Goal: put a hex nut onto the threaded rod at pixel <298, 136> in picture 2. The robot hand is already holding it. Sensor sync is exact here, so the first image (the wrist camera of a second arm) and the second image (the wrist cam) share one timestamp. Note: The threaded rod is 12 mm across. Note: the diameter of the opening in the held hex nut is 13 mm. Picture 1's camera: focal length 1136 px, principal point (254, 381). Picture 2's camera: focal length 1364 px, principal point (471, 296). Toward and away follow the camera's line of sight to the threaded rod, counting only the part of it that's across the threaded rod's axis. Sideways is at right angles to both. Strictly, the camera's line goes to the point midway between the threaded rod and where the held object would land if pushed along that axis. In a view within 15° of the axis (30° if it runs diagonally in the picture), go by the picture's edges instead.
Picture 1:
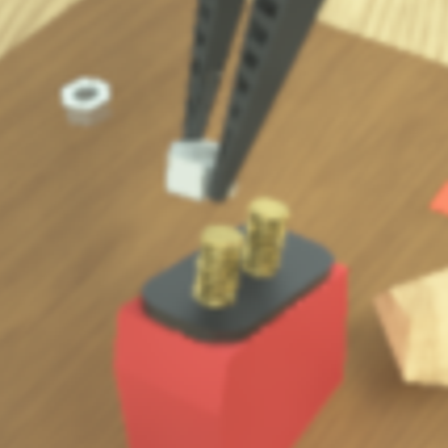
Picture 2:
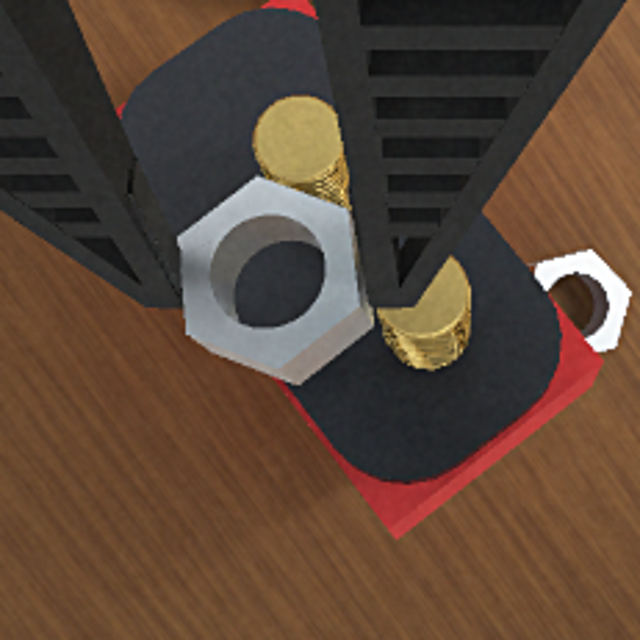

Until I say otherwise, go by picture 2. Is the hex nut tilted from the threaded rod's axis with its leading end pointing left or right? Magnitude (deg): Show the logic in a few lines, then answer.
Leading end at (288, 293)
10 mm back along its center line: (267, 271)
If it were straight, that would be at (276, 271)
The difference has a component of 7.9 px left
At about 9.2 px/mm, that's 7.9 / 9.2 = 0.9 mm
Its back end leans asin(0.9 / 10) = 5° that way, so its leading end points right
=> right, 5°
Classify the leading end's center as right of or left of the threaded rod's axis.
left
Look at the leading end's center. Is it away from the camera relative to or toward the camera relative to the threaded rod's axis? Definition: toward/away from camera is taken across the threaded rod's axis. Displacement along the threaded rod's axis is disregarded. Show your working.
Picture 2: leading end at (288, 293), threaded rod at (298, 136)
Picture 1: leading end at (202, 187), threaded rod at (269, 207)
Let g be the gap along the axis, d the offset away from picture 2's camera, and s the offset to the right in picture 2
s ≈ -8.4 mm
In picture 2 it looks -16.8 mm out along the axis: 0.37 g + 0.93 d + 0.06 s = -16.8
In picture 1 it looks 2.5 mm out along the axis: 0.91 g + 0.32 d - 0.28 s = 2.5
Solving: g = 7.4 mm, d = -20.4 mm
=> toward
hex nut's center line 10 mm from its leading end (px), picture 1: (205, 153)
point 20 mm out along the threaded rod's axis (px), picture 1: (279, 144)
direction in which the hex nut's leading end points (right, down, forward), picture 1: [-0.11, 0.87, 0.49]
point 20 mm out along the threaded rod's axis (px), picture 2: (276, 72)
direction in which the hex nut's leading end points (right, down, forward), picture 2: [0.09, 0.24, 0.97]
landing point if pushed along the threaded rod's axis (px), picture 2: (296, 308)
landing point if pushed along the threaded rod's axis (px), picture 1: (199, 210)
